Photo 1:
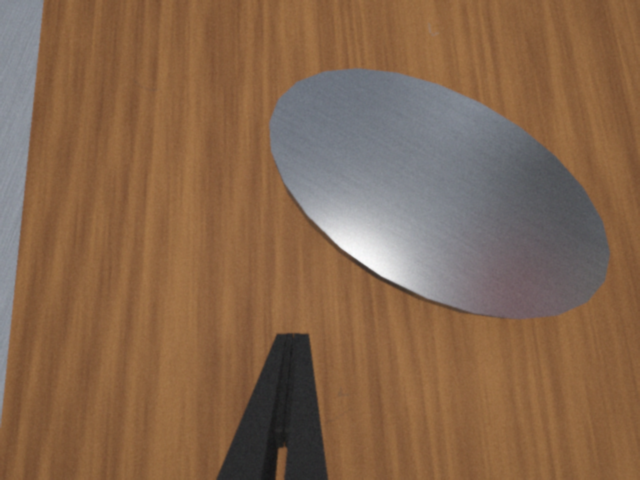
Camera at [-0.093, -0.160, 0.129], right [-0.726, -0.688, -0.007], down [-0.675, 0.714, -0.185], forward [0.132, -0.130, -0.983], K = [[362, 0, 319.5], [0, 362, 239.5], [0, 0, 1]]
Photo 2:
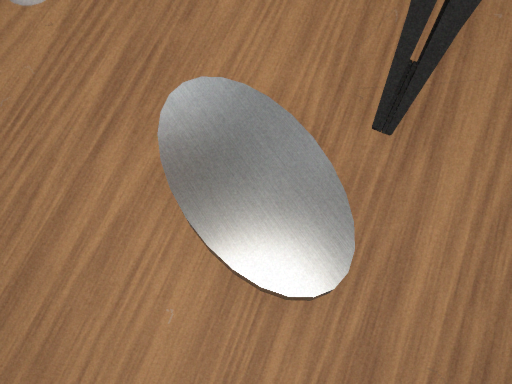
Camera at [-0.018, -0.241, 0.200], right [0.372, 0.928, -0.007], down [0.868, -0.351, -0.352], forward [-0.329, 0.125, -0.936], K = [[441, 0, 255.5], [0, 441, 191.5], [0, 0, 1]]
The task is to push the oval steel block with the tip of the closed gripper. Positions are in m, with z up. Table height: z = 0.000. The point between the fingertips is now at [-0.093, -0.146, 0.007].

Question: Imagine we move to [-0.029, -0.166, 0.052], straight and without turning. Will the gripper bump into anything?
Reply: No.

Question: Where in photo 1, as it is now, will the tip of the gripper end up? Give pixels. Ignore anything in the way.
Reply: [143, 96]

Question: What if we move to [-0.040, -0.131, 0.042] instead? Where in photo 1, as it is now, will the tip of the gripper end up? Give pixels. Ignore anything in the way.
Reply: [84, 242]

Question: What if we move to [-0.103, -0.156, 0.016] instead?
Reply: [339, 340]
